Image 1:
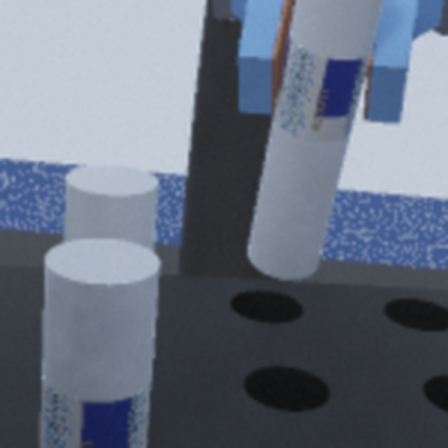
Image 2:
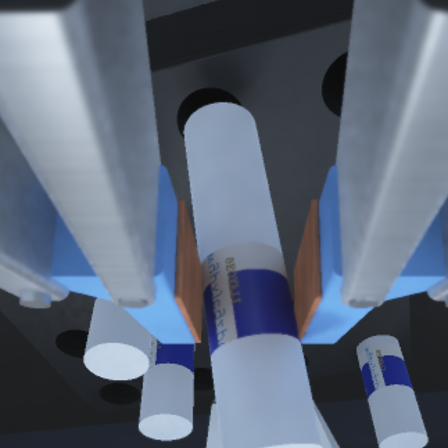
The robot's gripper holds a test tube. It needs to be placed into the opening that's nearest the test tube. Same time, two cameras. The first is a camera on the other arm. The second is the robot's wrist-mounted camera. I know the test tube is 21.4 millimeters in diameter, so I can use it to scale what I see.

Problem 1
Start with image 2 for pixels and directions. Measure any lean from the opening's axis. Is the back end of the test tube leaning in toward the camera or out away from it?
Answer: away

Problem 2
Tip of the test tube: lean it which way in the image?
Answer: Right

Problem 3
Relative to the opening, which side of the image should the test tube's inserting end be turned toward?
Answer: Right

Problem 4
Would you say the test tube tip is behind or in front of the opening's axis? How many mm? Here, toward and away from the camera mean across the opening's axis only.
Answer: In front, 5 mm

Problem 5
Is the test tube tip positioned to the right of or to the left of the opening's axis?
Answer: Right

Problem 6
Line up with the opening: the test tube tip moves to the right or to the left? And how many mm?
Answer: Left, 2 mm
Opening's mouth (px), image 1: (266, 306)
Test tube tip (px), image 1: (282, 258)
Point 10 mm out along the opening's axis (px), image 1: (270, 275)
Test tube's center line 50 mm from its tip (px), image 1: (314, 114)
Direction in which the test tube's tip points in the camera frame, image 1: [-0.13, 0.80, 0.58]
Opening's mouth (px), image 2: (211, 121)
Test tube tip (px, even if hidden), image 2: (219, 129)
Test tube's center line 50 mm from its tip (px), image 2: (243, 272)
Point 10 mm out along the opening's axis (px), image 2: (211, 137)
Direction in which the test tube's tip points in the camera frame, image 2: [-0.14, -0.89, 0.44]
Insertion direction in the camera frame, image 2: [-0.05, -0.75, 0.66]
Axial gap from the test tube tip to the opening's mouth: 14 mm
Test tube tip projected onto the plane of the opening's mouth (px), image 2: (219, 106)
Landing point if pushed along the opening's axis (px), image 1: (277, 300)
